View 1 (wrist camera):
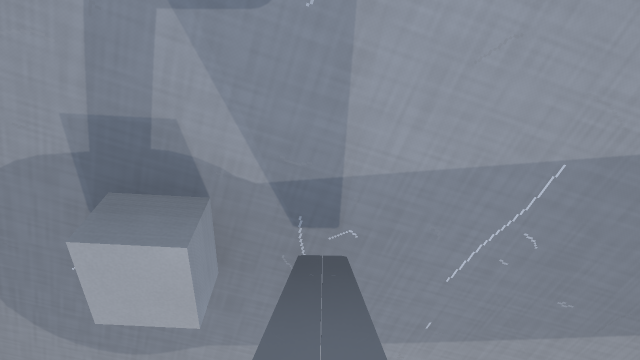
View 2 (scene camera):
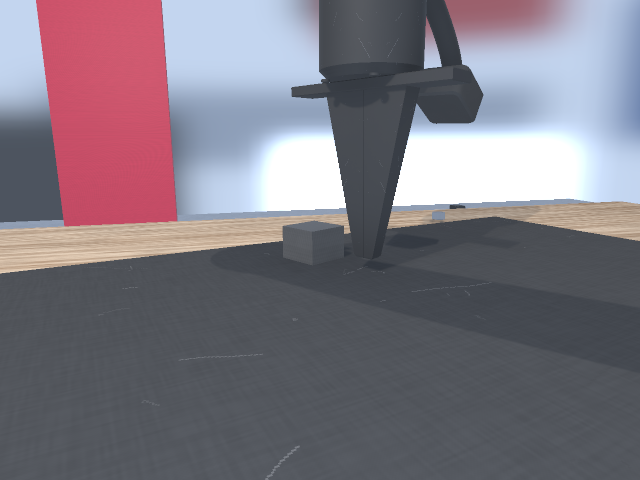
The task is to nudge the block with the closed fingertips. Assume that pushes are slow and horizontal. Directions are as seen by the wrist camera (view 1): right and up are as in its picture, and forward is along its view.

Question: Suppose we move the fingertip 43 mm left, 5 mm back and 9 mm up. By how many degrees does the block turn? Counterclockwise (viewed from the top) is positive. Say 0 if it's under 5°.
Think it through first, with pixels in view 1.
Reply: The push goes from [322, 263] to [170, 234].
In view 1, it goes mostly left.
The center of mass is at [153, 259]. Projected to the push's height, it's at [156, 254].
The push's line passes above the center of mass.
Pushing left, above the center of mass, turns it counterclockwise.
Answer: 18

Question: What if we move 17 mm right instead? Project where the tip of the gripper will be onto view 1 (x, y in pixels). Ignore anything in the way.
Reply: [381, 263]

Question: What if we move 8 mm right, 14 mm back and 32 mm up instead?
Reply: [354, 150]

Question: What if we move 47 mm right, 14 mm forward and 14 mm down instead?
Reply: [463, 298]

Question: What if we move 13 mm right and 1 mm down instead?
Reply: [366, 266]
